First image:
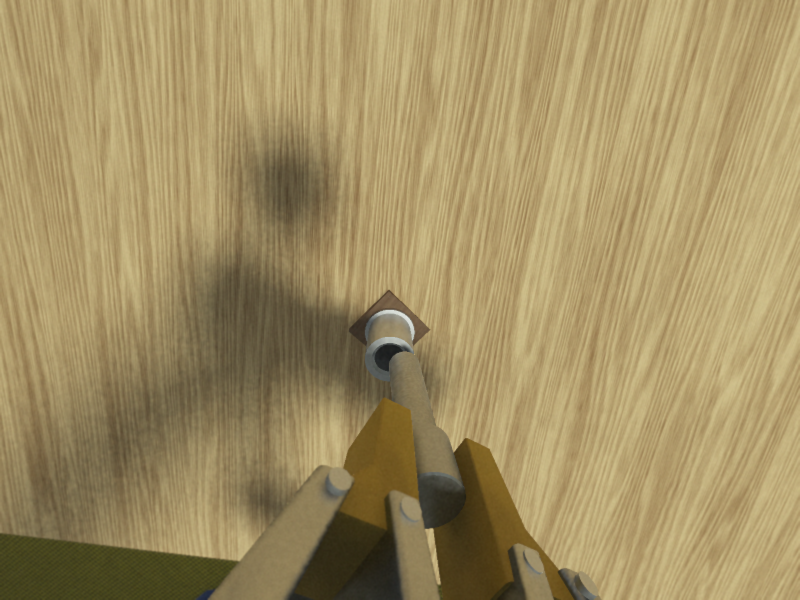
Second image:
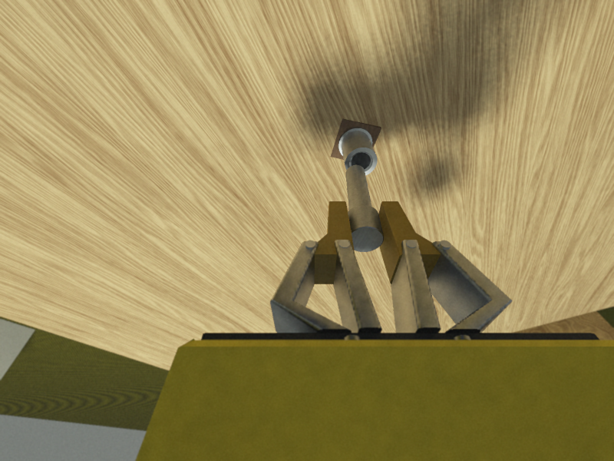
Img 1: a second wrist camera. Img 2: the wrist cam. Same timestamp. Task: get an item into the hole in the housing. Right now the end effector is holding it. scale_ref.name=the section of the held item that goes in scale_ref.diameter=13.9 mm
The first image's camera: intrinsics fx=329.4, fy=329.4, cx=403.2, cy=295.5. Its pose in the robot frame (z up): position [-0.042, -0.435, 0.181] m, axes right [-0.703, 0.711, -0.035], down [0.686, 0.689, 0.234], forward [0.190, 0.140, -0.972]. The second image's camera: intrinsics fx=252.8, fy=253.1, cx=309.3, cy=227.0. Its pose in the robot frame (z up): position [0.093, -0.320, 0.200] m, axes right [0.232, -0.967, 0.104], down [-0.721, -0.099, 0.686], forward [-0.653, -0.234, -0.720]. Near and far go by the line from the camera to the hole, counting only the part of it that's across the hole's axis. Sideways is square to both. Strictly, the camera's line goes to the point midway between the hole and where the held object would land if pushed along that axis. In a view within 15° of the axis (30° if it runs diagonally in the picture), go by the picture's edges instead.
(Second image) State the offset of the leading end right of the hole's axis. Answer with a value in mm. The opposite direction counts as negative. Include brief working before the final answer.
Leading end at [355, 173], hole at [361, 162]
Gap along the axis ≈ 7.9 mm
Pushed straight in, it lands at [353, 168]
Its miss has a component of 8.5 px left
Scale that way ≈ 1.38 px/mm
Offset = 8.5 / 1.38 = 6.2 mm
Final answer: -6.2
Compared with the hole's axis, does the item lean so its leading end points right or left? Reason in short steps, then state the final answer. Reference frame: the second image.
Leading end at [355, 173]
50 mm back along its center line: [361, 218]
If it were straight, that would be at [366, 217]
The difference has a component of 4.7 px left
At about 1.74 px/mm, that's 4.7 / 1.74 = 2.7 mm
Its back end leans asin(2.7 / 50) = 3° that way, so its leading end points right
Final answer: right
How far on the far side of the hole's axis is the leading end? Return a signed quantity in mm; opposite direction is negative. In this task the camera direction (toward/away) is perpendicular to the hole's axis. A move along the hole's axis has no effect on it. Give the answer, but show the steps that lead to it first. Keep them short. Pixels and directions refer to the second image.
The second image: leading end at [355, 173], hole at [361, 162]
The first image: leading end at [404, 365], hole at [389, 359]
Let g be the gap along the axis, d the offset away from the second image's camera, and s the offset to the right in the second image
s ≈ -6.1 mm
In the second image it looks 5.9 mm out along the axis: 0.5 g + 0.87 d + 0.03 s = 5.9
In the first image it looks 2.6 mm out along the axis: 0.48 g - 0.86 d - 0.15 s = 2.6
Solving: g = 7.9 mm, d = 2.5 mm
Final answer: 2.5
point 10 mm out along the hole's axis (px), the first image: [389, 370]
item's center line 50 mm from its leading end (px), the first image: [419, 449]
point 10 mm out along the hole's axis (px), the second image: [363, 169]
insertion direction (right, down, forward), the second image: [0.00, -0.67, 0.74]
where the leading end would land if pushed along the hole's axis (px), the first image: [403, 356]
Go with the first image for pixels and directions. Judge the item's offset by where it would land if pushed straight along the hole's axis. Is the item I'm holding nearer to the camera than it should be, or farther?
It's nearer than it should be.
